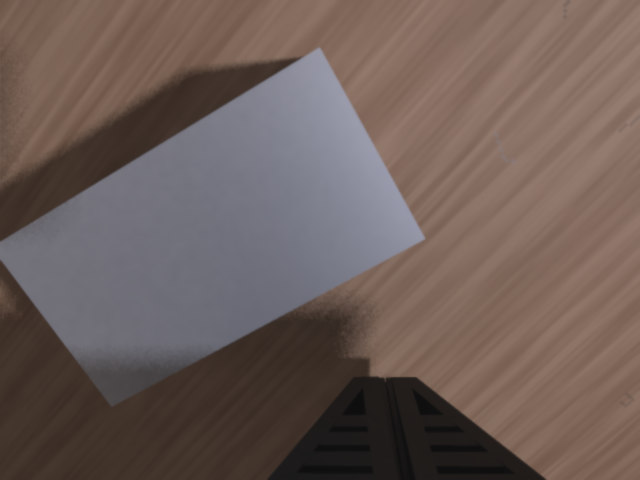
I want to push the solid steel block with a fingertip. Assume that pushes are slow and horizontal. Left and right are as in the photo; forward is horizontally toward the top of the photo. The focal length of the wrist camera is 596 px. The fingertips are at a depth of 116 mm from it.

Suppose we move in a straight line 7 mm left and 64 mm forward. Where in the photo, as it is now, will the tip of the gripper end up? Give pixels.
[352, 49]

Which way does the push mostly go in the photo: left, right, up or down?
up

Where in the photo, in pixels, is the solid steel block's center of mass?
[227, 213]

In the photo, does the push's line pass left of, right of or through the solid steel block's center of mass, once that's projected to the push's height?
Right of it

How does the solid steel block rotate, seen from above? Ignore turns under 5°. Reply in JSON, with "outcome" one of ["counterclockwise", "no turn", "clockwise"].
{"outcome": "counterclockwise"}
